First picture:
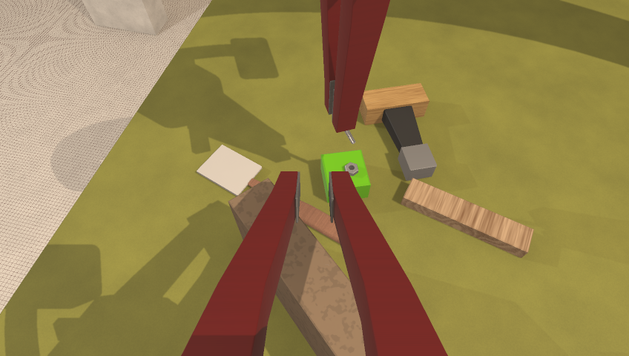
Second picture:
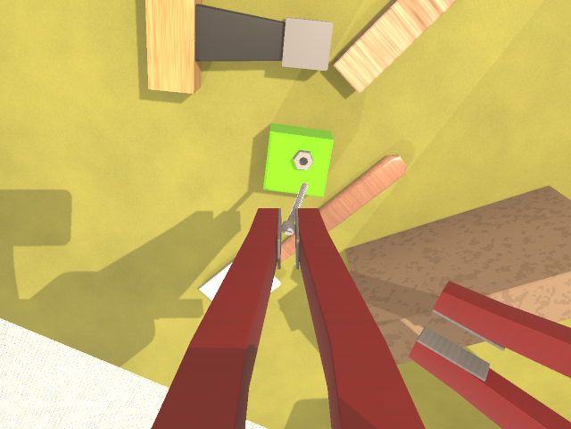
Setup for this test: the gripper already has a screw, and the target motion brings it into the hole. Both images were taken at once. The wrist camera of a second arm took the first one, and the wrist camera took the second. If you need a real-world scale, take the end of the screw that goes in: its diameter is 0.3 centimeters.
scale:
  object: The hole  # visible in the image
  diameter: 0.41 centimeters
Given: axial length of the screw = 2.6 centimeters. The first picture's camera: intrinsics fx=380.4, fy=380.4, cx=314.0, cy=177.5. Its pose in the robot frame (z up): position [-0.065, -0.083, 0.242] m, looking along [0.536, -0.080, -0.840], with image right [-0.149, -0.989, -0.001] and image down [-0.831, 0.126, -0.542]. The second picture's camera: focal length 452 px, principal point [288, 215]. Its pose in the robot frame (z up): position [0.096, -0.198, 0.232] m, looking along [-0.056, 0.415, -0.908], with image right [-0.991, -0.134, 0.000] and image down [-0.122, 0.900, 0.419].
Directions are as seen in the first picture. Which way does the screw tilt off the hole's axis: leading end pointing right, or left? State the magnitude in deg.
Right, 29 degrees
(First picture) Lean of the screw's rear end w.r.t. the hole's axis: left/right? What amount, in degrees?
Left, 29 degrees
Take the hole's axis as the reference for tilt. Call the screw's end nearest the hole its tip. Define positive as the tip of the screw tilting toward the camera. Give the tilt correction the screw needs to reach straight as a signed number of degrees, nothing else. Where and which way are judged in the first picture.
-6
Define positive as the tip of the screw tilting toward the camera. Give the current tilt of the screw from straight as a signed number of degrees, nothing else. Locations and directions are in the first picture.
6
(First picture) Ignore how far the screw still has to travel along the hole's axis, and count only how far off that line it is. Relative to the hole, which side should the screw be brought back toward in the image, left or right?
Right
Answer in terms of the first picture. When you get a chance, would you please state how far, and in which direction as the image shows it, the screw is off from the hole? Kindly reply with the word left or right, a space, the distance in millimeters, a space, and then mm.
left 1.0 mm
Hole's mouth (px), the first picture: [351, 167]
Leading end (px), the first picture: [353, 142]
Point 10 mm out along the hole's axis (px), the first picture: [352, 159]
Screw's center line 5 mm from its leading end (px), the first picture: [350, 137]
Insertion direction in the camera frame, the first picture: [0.00, 0.54, 0.84]
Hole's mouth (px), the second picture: [303, 161]
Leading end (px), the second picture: [305, 184]
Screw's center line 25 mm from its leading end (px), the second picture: [288, 228]
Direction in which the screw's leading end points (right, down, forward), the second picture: [0.29, -0.72, 0.63]
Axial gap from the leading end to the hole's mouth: 28.6 mm
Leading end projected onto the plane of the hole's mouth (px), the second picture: [303, 163]
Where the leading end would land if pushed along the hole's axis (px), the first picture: [350, 167]
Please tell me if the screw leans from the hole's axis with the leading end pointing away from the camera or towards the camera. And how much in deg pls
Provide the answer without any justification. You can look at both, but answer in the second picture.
Towards, 23 degrees
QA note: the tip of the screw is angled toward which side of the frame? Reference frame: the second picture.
Right
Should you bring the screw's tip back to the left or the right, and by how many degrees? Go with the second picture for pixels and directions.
The left, 19°
